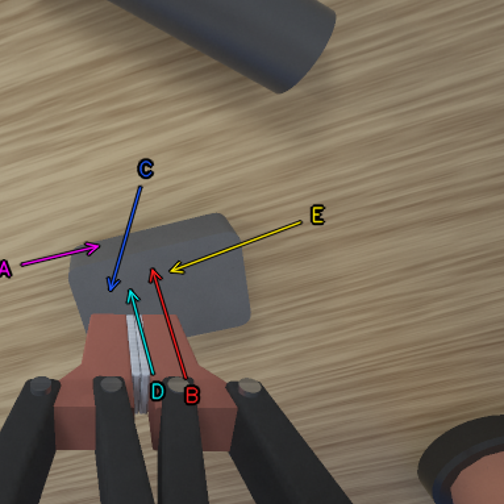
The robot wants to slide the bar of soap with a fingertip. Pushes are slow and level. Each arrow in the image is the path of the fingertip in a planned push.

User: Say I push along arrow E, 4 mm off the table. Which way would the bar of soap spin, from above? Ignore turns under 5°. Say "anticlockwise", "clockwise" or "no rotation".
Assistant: no rotation
